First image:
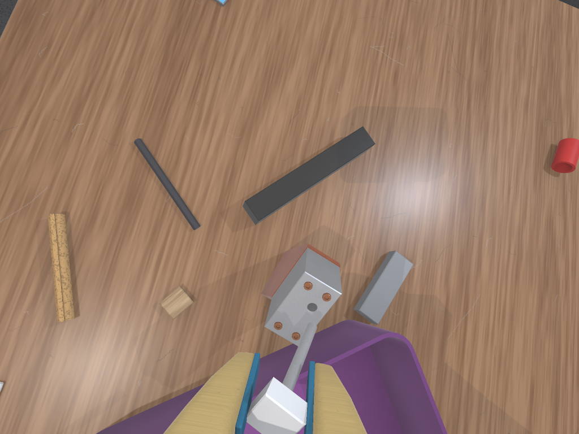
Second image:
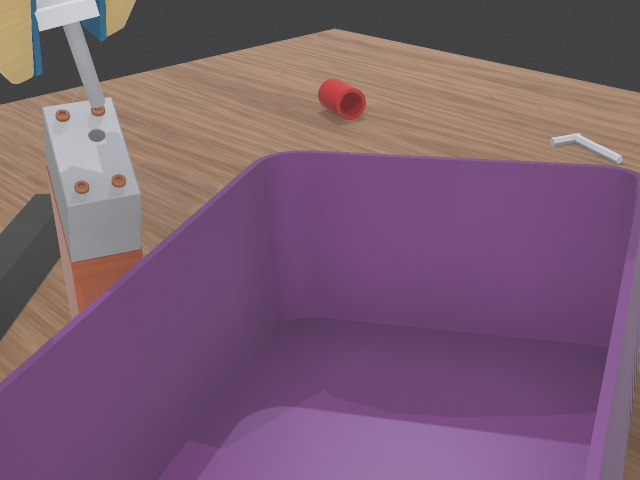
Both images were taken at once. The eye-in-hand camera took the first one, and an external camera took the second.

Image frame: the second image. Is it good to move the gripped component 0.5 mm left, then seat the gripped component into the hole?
No. Swing the gripped component's back end 9° right and 7° to the far side, pivoting on its leading end. Then make that move, and guide it straight in.

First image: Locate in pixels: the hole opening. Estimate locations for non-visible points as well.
x=312, y=307

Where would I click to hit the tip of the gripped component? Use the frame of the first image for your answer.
x=312, y=326

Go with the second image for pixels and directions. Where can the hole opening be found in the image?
x=96, y=135

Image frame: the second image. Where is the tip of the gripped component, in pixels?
x=97, y=101

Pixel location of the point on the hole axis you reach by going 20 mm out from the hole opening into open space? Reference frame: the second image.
x=95, y=91

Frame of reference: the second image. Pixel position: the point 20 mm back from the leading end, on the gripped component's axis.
x=83, y=61

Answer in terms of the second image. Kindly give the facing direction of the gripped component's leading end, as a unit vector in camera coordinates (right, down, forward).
[0.01, 0.45, 0.89]

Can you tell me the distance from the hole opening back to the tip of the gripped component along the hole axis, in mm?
15.4

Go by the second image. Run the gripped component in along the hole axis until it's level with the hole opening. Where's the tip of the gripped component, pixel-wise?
x=98, y=134

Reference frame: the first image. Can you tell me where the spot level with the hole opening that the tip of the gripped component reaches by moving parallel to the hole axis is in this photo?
x=313, y=308
